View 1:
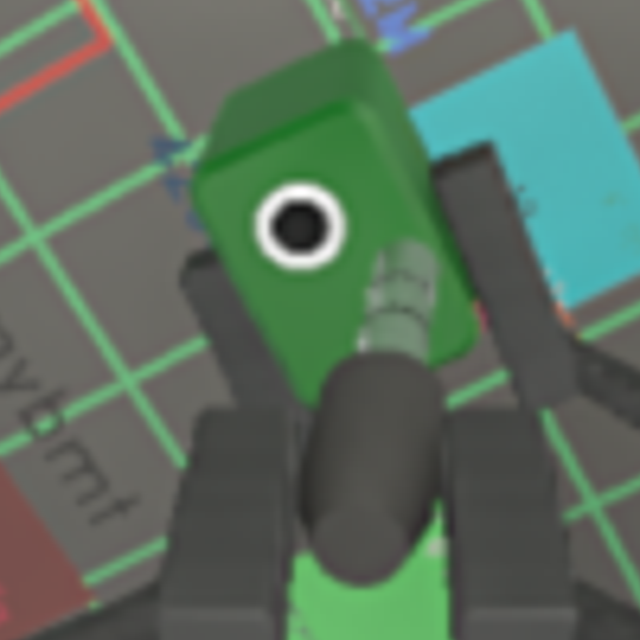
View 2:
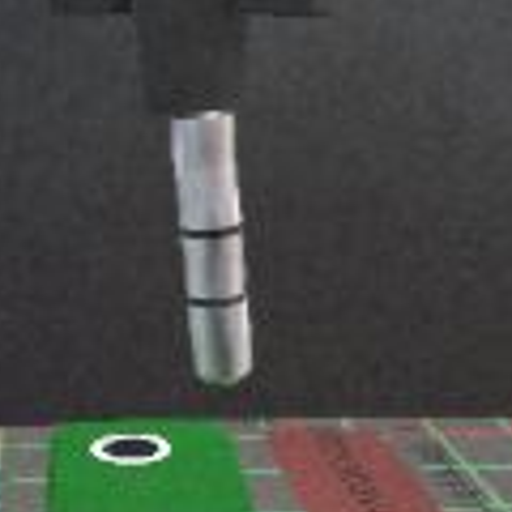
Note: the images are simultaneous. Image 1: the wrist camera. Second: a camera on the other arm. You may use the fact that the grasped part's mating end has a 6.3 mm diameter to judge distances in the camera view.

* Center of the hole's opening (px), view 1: (300, 226)
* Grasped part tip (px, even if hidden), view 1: (407, 264)
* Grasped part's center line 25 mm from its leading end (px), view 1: (387, 378)
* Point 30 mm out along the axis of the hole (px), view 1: (283, 329)
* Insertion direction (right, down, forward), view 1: [-0.02, -0.46, 0.89]
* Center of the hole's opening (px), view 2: (131, 448)
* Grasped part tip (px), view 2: (223, 376)
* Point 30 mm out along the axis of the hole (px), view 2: (129, 195)
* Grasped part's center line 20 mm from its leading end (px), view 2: (208, 200)
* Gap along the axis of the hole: 10.5 mm
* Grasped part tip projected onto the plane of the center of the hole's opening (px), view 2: (221, 464)
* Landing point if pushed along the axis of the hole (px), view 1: (406, 231)

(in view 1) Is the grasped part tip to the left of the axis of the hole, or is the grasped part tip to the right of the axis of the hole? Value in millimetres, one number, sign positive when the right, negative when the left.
11.5

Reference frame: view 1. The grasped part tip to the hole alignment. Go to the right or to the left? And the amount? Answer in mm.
11.5 mm left

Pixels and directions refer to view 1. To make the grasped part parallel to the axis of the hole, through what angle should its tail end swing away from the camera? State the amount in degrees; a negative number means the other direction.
-5

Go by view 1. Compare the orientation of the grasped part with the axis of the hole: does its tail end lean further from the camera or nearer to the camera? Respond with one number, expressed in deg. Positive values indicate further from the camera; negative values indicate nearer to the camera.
5

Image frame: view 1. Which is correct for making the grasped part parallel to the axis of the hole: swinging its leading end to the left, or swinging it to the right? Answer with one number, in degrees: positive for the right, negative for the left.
-4
